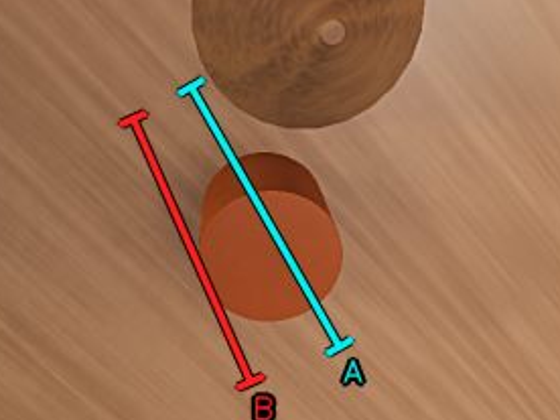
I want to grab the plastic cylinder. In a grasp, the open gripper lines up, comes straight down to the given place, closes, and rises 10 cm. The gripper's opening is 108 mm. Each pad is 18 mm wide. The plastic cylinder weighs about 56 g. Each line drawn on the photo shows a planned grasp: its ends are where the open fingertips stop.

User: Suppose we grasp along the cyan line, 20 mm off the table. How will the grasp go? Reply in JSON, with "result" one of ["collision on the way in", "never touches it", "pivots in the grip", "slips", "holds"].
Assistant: {"result": "holds"}
